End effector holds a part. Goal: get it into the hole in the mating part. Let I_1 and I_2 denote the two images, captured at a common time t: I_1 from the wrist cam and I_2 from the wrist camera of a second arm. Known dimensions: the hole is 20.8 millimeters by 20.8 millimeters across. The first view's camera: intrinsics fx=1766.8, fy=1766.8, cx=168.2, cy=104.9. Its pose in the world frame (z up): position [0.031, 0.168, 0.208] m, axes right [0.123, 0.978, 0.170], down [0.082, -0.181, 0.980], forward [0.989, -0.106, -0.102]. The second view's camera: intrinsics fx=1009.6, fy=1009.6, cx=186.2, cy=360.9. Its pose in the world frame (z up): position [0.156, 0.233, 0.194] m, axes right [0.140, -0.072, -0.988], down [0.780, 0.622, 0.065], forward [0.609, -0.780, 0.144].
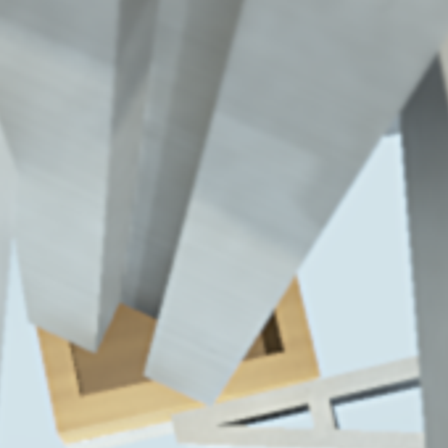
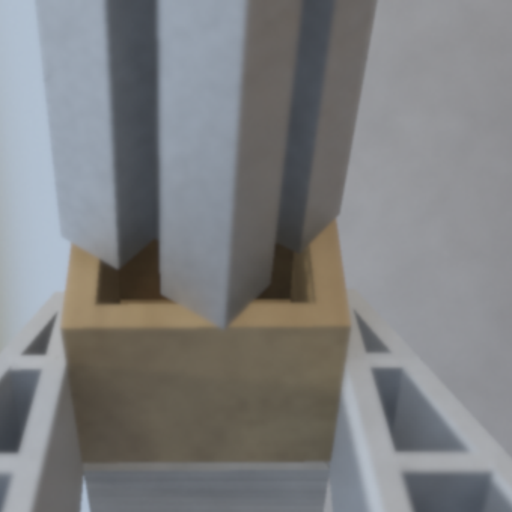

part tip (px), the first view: (161, 273)
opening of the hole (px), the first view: (160, 272)
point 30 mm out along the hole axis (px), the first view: (166, 219)
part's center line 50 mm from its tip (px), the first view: (192, 145)
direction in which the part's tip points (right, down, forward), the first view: [-0.05, 0.28, 0.96]
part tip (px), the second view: (202, 225)
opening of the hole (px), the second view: (204, 231)
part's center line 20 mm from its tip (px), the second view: (208, 50)
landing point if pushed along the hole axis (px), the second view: (202, 231)
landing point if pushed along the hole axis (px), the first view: (161, 275)
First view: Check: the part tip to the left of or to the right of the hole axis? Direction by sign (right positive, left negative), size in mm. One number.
0.0
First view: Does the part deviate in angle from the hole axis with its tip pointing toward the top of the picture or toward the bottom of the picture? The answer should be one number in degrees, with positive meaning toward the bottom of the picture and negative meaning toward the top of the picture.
2
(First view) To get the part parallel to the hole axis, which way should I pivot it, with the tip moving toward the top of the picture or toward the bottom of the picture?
up
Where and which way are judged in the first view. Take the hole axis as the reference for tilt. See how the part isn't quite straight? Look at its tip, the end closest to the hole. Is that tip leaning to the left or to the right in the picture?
Left
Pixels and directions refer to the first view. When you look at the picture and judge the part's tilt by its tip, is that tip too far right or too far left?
The tip is too far left.
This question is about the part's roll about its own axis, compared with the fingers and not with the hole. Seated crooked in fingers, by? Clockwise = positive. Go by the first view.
+24°
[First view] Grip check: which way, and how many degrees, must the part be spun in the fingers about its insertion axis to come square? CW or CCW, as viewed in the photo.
CCW 24°
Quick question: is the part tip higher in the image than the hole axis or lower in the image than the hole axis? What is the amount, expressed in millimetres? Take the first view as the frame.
lower, 0.2 mm
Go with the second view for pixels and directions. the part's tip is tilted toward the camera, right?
no
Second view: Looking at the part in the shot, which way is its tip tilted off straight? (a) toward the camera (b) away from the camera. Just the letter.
b
